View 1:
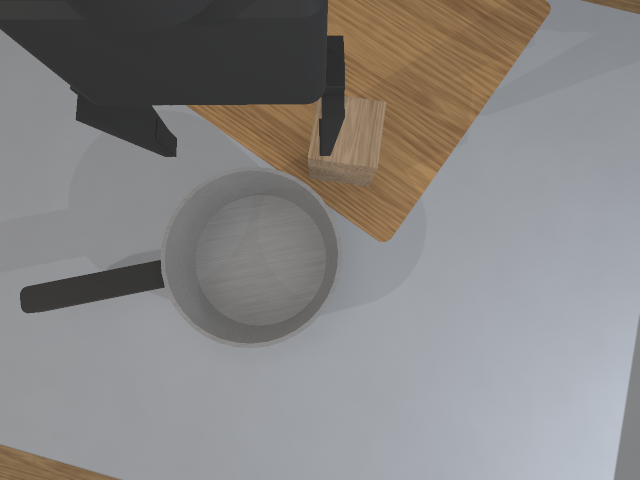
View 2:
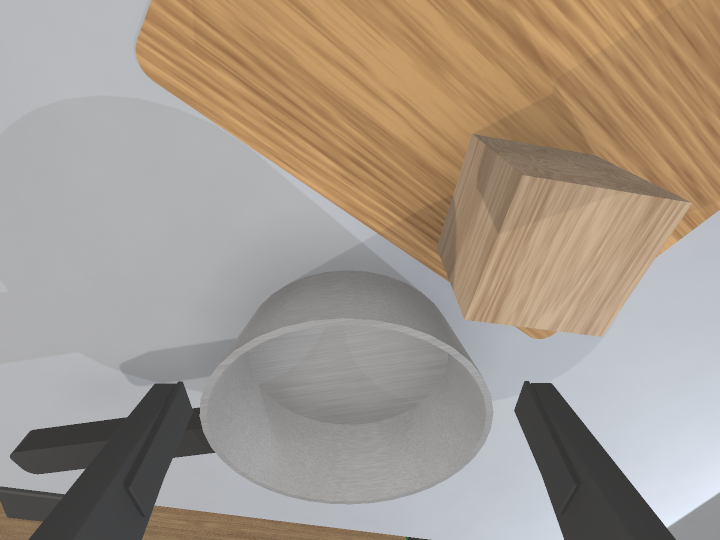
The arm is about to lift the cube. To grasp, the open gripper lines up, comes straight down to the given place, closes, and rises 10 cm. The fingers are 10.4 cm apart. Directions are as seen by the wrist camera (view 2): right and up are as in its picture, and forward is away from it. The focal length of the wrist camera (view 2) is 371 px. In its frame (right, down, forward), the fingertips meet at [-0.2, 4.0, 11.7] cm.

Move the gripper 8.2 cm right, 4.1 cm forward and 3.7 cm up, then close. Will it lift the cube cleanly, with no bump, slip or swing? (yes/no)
yes
